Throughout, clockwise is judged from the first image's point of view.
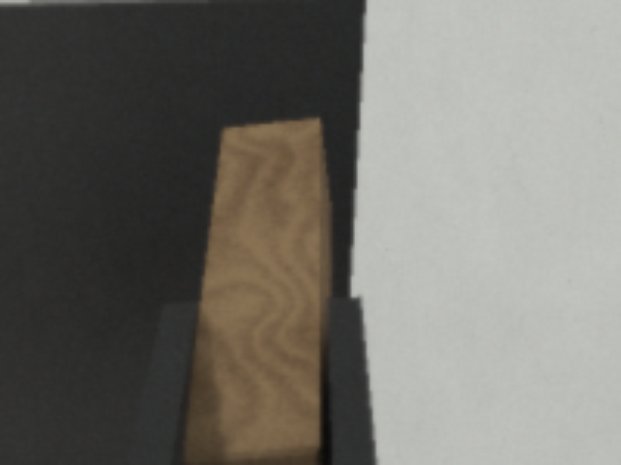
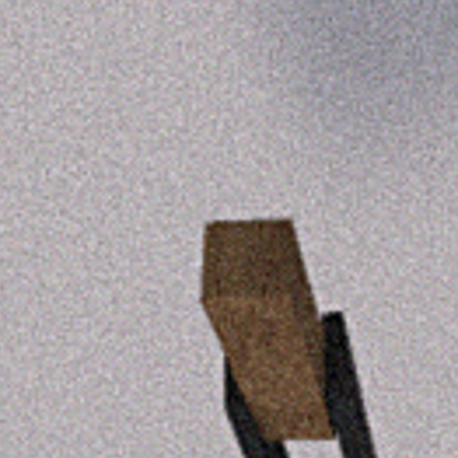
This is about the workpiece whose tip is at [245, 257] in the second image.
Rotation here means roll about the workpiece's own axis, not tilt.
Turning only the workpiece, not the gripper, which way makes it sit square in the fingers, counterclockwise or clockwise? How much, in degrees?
4.6° clockwise
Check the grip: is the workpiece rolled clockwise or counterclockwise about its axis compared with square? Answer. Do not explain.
Counterclockwise
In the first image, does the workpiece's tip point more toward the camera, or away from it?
Away
